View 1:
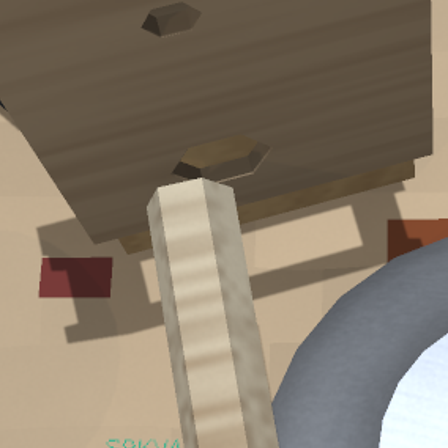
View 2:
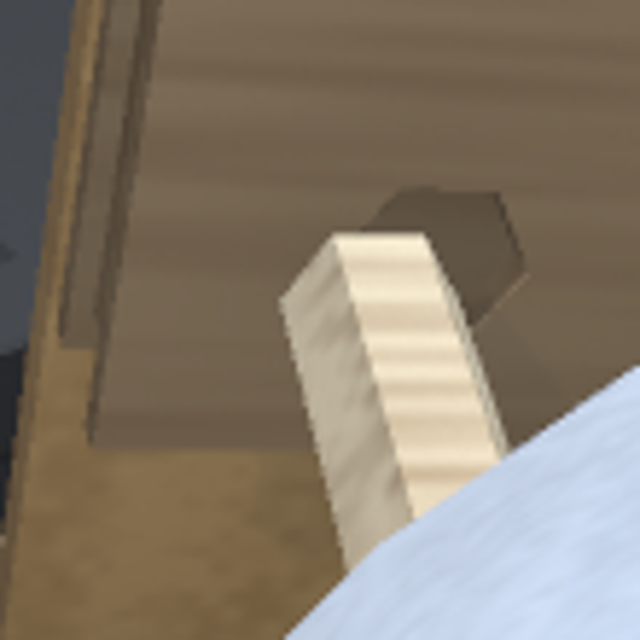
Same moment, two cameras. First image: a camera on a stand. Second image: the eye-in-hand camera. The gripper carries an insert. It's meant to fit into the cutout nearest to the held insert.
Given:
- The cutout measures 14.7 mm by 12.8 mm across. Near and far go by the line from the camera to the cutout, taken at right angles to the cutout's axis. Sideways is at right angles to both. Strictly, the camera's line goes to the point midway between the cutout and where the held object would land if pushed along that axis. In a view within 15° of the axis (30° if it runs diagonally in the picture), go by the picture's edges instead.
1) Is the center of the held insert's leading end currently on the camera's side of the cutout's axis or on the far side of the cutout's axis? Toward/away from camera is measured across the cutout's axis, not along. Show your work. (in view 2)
View 2: tip at [370, 300], cutout at [431, 269]
View 1: tip at [189, 197], cutout at [221, 161]
Let g be the gap along the axis, d the offset away from view 2's camera, and s the offset to the right in view 2
s ≈ -4.9 mm
In view 2 it looks 0.1 mm out along the axis: 0.61 g + 0.79 d + 0.02 s = 0.1
In view 1 it looks 3.9 mm out along the axis: 0.89 g + 0.37 d - 0.25 s = 3.9
Solving: g = 4.3 mm, d = -3.0 mm
Answer: camera's side

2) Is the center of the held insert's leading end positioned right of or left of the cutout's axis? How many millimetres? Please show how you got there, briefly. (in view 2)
Tip at [370, 300], cutout at [431, 269]
Gap along the axis ≈ 4.3 mm
Pushed straight in, it lands at [354, 267]
Its miss has a component of 68.7 px left
Scale that way ≈ 13.97 px/mm
Offset = 68.7 / 13.97 = 4.9 mm
Answer: 4.9 mm left

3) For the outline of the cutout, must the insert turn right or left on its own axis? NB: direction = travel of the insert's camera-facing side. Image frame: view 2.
right

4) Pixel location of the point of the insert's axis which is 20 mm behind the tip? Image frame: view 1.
[211, 327]

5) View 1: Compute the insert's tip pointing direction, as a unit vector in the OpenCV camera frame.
[-0.21, -0.93, 0.30]

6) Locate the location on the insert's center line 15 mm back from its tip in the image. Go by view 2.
[408, 431]

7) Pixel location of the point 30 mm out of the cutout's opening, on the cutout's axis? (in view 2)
[558, 534]

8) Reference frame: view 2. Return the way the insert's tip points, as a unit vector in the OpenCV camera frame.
[-0.03, -0.70, 0.72]

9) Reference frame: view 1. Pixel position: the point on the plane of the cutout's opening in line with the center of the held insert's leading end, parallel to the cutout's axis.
[182, 171]

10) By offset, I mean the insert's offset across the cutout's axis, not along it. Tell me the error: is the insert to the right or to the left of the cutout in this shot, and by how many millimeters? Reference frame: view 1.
To the left, 5.8 millimeters

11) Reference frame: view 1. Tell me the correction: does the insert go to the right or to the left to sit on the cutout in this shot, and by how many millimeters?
To the right, 5.8 millimeters
